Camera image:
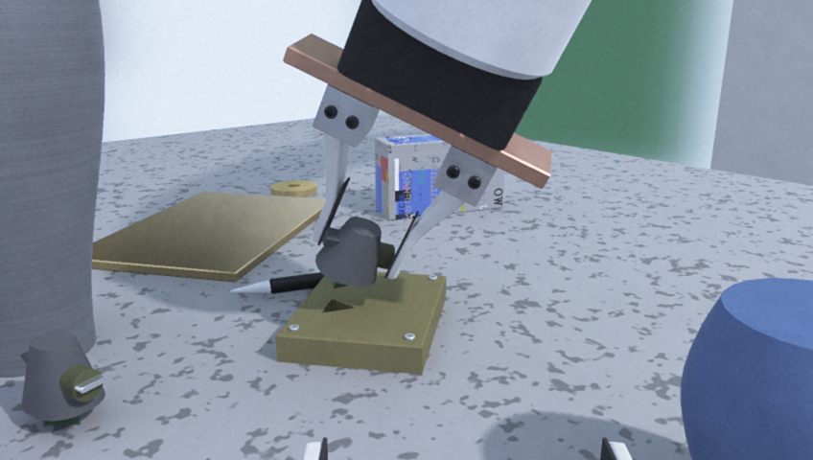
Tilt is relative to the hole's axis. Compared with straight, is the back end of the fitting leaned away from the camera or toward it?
Toward the camera
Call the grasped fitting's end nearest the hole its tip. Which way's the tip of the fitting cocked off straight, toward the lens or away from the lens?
Away
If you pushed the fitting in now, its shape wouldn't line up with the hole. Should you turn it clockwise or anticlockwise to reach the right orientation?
Turn it clockwise.
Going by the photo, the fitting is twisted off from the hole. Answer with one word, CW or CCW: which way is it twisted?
CCW
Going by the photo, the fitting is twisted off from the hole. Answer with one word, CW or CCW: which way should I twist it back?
CW
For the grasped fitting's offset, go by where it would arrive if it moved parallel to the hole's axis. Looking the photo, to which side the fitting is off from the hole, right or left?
Right
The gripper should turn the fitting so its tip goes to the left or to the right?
So the tip goes to the right.
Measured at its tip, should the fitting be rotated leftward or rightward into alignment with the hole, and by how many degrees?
Rightward, 21°
